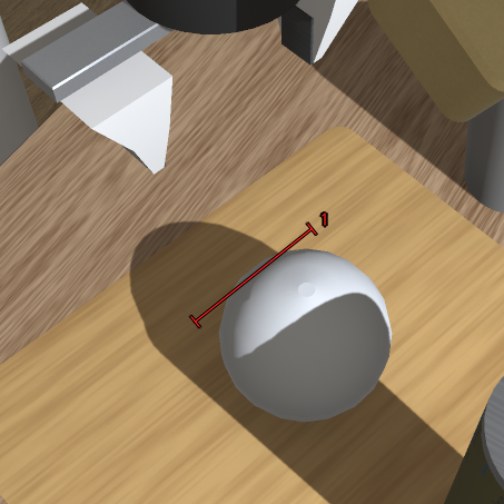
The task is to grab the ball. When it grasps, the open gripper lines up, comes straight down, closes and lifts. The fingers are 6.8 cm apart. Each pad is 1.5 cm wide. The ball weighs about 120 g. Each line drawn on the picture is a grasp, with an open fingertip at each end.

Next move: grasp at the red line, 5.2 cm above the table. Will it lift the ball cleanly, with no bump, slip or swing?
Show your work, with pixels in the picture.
Open fingertips: (195, 321) and (311, 228)
Way in: clear.
The fingers overlap it by 1.4 cm from their tips.
They meet a corner or a slope.
That's too steep for friction to hold.
Answer: No
